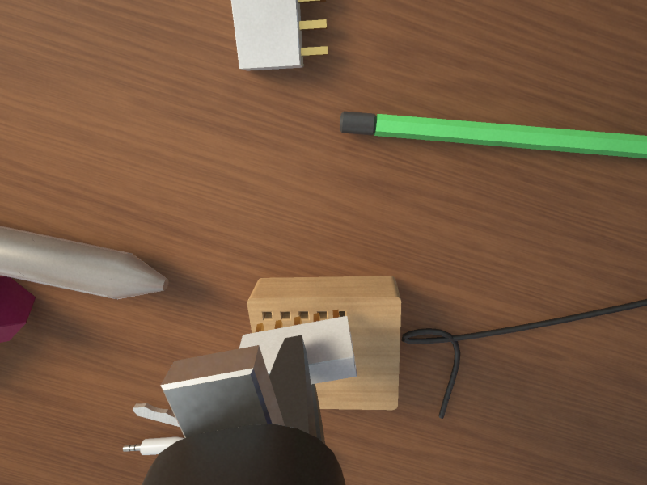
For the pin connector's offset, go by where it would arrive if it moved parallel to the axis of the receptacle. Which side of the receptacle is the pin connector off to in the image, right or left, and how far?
Left, 2.2 mm
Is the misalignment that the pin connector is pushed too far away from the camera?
No
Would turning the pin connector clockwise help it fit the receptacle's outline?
Yes.
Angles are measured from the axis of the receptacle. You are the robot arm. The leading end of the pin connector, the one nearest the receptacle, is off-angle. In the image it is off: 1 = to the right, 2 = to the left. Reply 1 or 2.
2
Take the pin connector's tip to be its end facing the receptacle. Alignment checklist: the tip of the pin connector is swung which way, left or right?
left
